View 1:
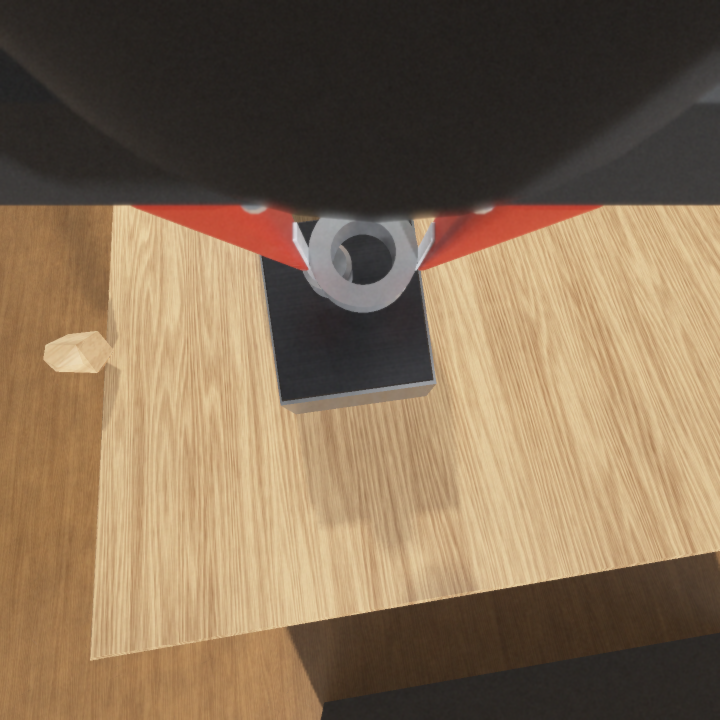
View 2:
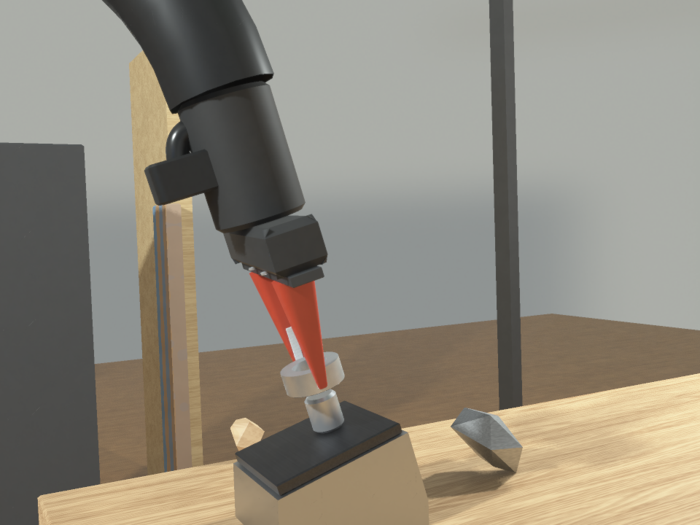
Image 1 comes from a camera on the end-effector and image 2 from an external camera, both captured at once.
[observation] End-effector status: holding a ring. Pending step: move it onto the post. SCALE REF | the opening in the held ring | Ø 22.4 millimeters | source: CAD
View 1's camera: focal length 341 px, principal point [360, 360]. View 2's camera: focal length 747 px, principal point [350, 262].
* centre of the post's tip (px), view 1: [326, 263]
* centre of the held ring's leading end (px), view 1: [362, 263]
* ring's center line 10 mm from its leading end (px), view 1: [363, 255]
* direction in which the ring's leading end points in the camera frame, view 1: [0.00, 0.00, 1.00]
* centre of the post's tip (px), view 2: [319, 394]
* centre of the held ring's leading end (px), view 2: [315, 384]
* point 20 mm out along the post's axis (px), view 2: [310, 365]
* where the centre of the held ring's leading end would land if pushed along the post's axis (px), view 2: [321, 402]
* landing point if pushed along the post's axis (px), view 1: [362, 271]

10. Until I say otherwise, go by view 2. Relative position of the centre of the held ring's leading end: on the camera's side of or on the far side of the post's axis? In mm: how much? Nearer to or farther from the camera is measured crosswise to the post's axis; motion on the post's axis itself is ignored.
15 mm to the camera's side

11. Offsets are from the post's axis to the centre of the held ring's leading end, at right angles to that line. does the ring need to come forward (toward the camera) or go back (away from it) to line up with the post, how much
back, 15 mm
